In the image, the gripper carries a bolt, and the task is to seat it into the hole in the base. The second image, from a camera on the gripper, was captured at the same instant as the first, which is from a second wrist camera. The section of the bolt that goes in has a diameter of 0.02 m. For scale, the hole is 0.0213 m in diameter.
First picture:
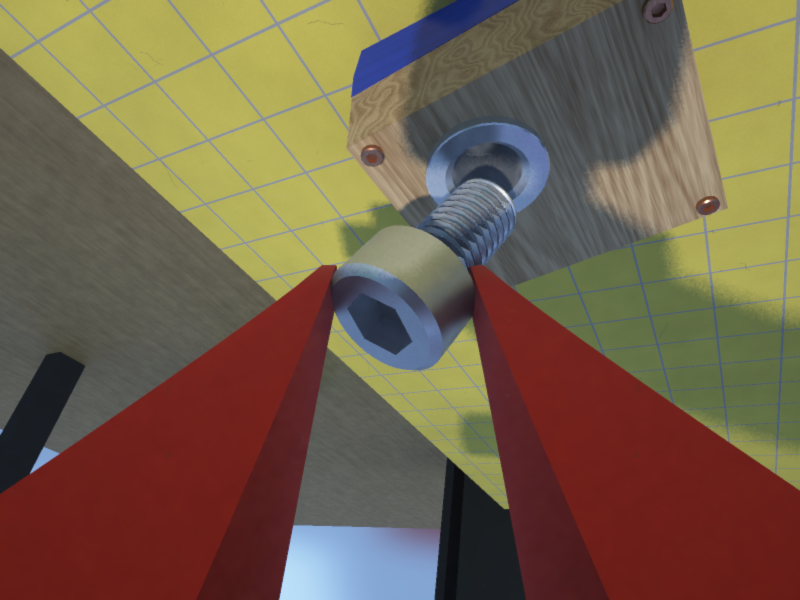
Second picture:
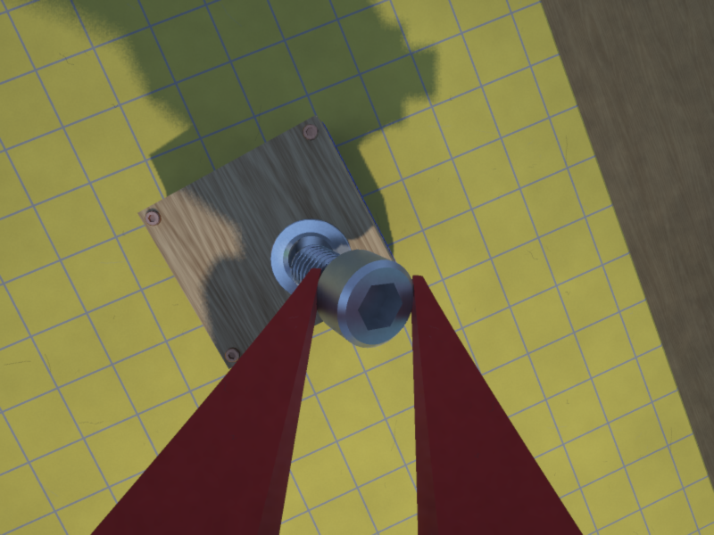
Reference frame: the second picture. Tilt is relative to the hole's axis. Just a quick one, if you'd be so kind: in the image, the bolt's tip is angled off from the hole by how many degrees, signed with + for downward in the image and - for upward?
-6°
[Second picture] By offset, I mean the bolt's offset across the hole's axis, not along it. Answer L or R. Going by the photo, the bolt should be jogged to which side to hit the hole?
L
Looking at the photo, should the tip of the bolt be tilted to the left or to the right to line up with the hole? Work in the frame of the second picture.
To the right.
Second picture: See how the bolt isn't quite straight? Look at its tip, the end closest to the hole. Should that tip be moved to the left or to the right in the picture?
Right
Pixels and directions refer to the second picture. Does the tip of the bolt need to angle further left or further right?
Further right
